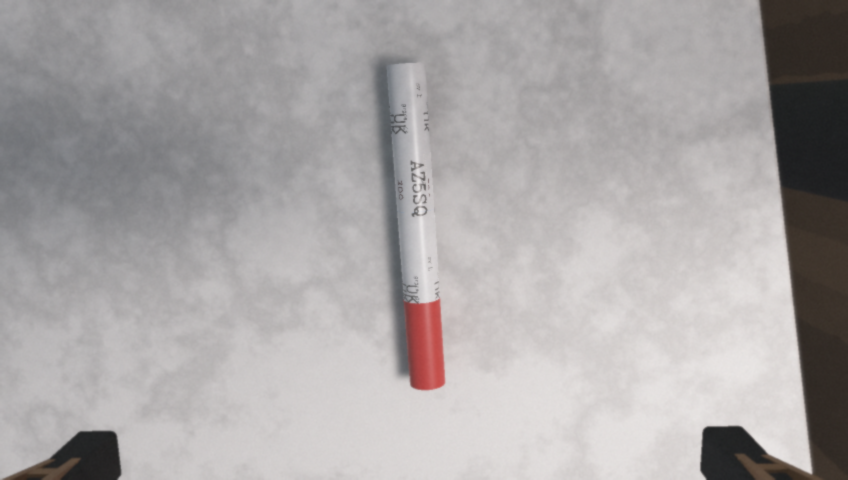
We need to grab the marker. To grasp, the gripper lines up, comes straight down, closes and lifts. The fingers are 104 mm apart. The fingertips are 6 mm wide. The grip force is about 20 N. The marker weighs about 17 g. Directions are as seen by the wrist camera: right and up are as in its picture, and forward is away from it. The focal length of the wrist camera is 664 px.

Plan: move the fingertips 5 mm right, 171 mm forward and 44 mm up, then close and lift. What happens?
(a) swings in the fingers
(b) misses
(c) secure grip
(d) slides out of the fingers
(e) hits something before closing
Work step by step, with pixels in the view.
Open fingertips: (310, 227) and (548, 223)
Their height above the table: 5 mm
Way in: clear.
The fingers overlap it by 12 mm from their tips.
Width at the pads: 15 mm
Once gripped, the pads press on it head-on.
Weight: about 17 g
Center of mass: (417, 232), 2 mm horizontally from the middle of where it's gripped
The pads can hold that.
Answer: c
